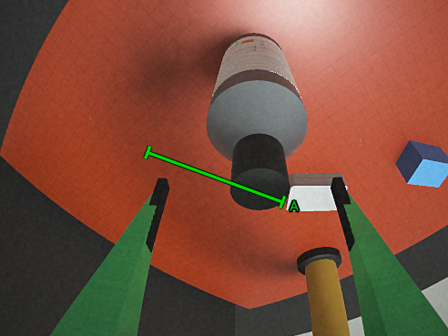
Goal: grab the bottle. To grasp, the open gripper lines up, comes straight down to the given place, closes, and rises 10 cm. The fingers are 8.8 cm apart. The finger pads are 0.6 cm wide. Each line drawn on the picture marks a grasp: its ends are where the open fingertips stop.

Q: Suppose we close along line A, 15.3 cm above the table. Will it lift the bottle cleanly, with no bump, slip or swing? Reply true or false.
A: false
